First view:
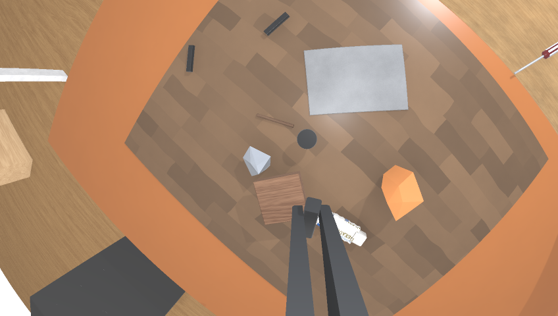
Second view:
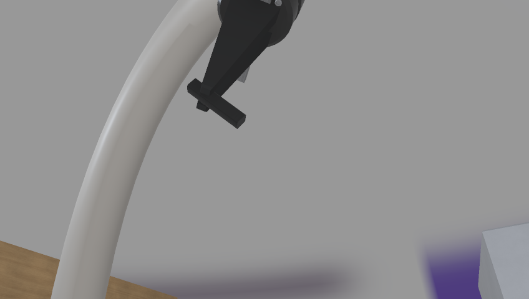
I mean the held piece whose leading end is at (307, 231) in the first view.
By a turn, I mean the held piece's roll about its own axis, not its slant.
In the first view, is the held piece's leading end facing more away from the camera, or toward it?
Away
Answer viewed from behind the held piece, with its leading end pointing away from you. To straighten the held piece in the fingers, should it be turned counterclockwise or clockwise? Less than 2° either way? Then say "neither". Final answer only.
Counterclockwise
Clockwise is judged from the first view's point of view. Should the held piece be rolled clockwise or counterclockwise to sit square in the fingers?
Counterclockwise
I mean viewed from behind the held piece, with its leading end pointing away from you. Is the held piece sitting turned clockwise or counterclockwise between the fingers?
Clockwise
